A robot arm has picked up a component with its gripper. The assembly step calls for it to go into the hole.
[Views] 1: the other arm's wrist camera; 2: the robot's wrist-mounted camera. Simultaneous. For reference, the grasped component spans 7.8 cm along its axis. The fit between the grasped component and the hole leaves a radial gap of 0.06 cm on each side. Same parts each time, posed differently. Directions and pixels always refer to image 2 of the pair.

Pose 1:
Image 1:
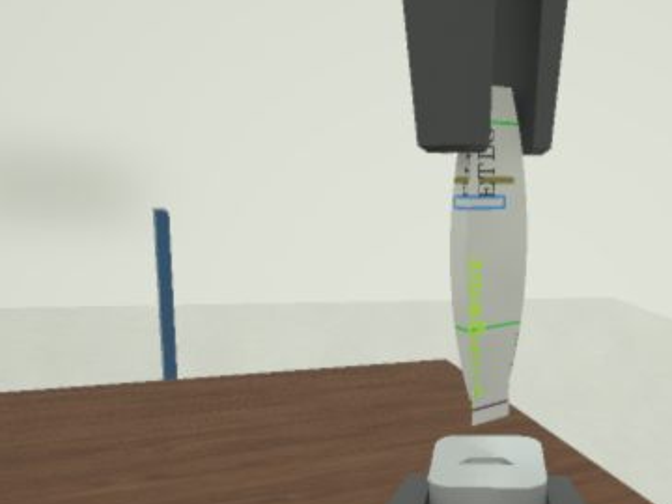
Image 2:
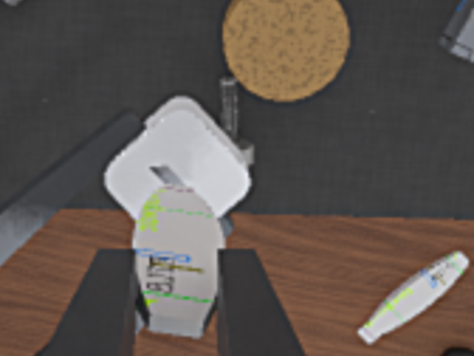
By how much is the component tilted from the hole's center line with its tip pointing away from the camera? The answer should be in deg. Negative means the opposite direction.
-0.2
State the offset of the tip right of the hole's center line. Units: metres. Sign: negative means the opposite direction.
0.001
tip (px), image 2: (178,190)
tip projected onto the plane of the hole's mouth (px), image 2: (178,178)

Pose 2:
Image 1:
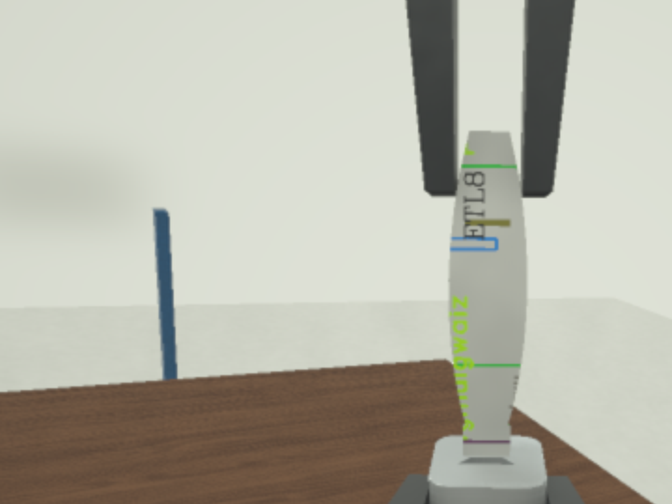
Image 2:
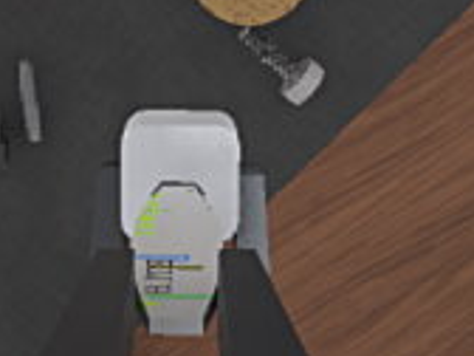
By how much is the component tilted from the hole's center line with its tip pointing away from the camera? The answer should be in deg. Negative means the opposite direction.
0.0
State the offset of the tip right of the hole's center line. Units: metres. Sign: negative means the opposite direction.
0.000
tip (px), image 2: (178,191)
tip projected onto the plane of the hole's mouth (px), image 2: (178,189)

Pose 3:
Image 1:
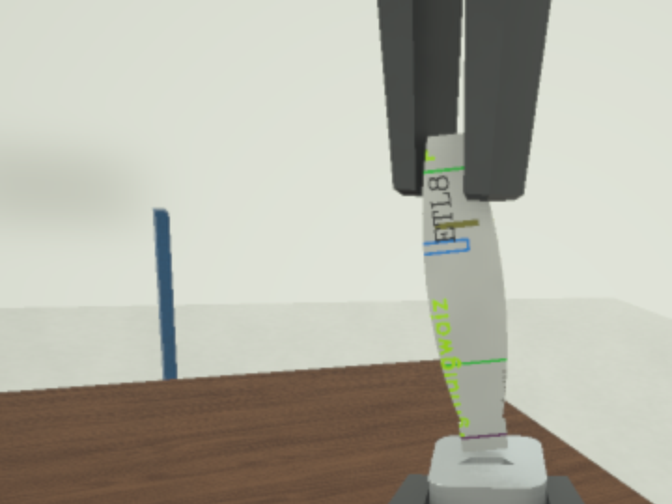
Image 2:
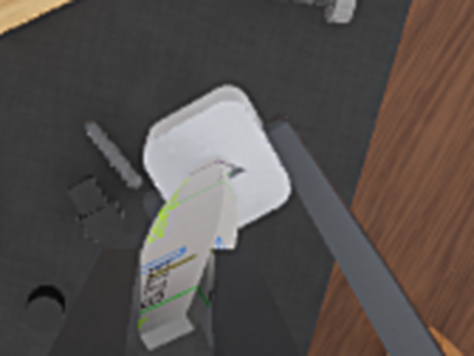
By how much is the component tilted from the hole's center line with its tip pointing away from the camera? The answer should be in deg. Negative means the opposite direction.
-4.8
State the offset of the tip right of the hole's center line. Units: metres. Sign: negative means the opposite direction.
-0.002
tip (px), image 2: (208,166)
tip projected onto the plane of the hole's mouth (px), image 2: (208,164)
